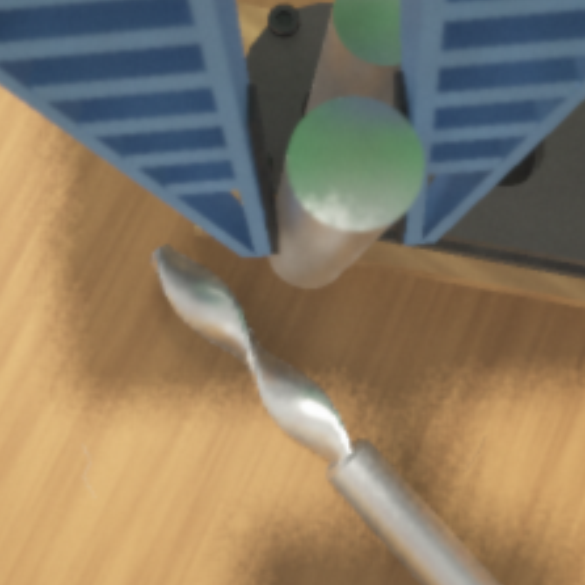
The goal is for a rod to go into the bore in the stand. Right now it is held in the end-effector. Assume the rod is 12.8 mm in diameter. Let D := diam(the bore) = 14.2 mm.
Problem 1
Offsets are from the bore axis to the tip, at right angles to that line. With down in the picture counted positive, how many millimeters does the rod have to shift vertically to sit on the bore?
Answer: -19 mm

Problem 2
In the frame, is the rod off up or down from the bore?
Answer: down

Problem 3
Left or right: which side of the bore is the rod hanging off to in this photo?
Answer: left

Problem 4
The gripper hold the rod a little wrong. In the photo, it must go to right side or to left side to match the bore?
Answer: Right side

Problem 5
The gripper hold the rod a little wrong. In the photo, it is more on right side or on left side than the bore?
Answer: Left side
